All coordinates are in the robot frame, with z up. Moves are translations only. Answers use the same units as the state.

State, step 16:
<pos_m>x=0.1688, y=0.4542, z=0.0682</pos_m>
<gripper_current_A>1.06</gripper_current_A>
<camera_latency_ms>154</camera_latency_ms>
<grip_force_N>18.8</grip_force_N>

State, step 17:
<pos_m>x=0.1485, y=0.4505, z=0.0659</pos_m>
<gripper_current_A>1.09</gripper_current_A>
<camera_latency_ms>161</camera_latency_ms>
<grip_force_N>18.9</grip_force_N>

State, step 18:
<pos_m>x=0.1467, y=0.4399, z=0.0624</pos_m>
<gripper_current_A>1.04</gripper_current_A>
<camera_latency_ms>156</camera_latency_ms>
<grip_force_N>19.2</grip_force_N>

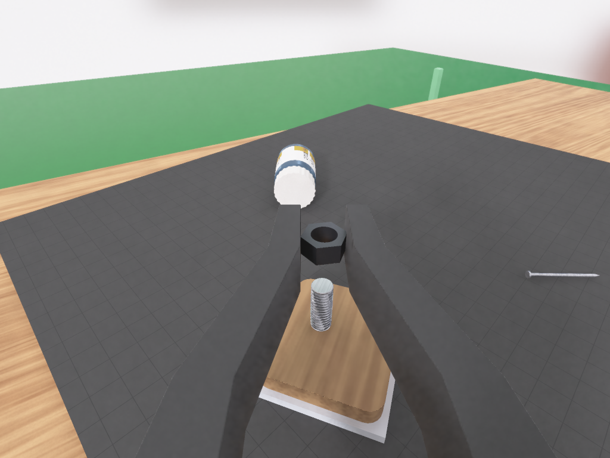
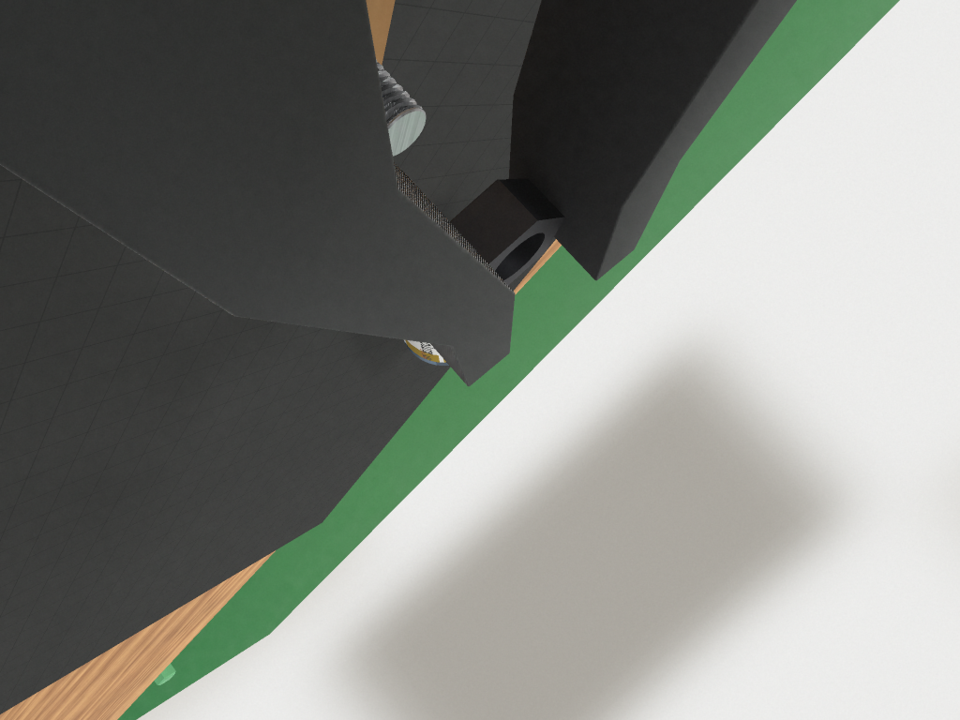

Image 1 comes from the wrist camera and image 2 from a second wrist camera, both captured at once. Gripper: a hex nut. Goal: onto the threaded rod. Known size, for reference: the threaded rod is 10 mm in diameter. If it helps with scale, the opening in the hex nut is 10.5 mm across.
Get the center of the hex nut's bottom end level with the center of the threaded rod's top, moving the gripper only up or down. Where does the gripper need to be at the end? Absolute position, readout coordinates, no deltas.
x=0.1467, y=0.4399, z=0.0441
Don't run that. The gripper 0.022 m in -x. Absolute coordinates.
x=0.1247, y=0.4399, z=0.0624
